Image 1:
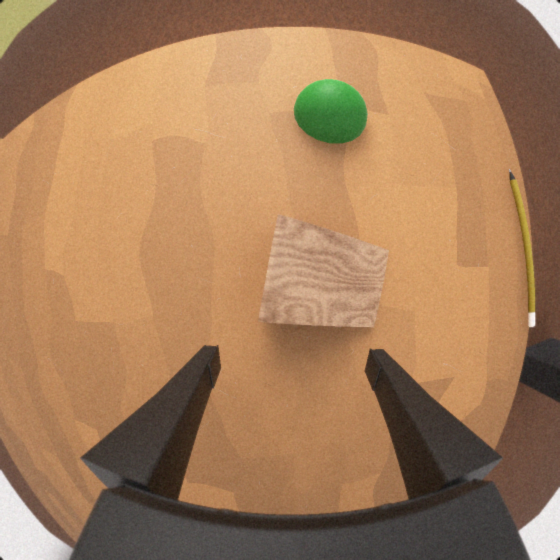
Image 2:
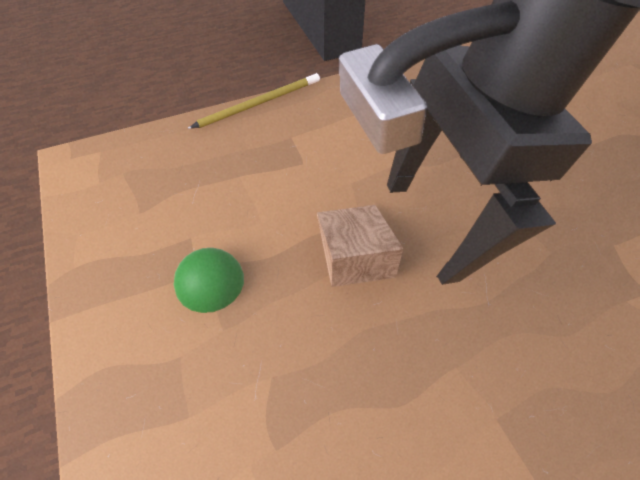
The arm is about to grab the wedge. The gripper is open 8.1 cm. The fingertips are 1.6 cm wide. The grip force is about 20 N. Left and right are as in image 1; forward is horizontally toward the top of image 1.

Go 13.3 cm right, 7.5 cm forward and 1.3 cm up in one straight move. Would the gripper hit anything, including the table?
Yes
